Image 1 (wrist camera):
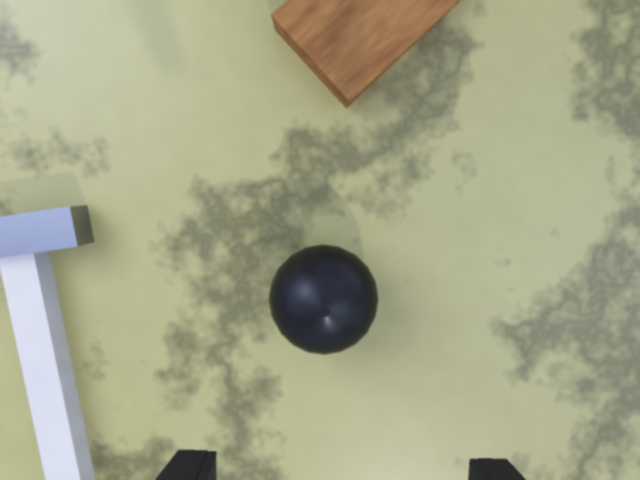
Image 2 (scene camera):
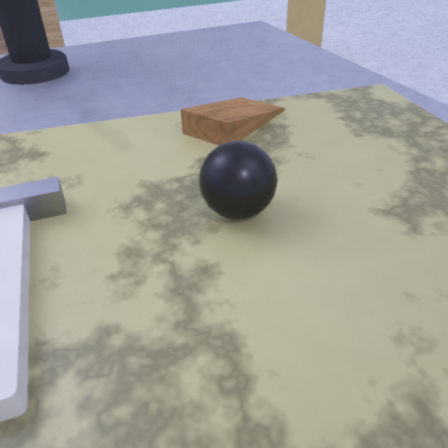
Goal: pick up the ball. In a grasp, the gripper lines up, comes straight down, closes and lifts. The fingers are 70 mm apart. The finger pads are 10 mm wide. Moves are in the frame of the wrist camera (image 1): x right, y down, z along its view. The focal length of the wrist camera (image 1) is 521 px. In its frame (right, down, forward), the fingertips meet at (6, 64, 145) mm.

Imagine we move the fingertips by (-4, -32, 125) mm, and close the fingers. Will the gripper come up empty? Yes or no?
No

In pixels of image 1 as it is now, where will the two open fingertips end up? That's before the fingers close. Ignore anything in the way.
(257, 299) and (392, 303)

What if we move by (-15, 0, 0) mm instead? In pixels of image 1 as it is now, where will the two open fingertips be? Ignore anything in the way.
(164, 467) and (415, 474)

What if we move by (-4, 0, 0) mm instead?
(204, 467) and (455, 474)

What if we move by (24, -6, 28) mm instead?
(305, 411) and (515, 417)

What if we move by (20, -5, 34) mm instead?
(293, 409) and (496, 415)

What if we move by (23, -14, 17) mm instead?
(302, 397) and (526, 404)
